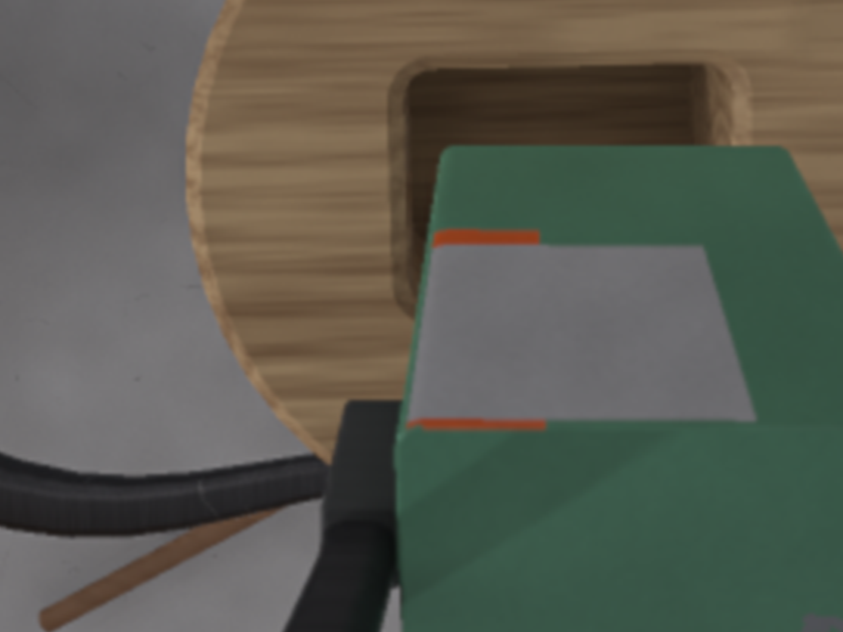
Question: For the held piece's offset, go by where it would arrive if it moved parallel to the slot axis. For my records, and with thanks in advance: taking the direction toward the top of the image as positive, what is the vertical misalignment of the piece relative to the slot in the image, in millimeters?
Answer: -2.4 mm

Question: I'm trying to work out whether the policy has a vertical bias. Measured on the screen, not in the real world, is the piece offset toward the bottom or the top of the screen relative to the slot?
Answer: Bottom

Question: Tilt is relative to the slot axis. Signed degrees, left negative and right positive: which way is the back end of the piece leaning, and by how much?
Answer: -3°

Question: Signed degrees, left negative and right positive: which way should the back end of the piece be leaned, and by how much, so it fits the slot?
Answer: +3°

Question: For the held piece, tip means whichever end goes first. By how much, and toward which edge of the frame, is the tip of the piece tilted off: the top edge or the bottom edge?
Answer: 9° toward the top edge

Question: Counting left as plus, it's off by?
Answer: -2.4 mm
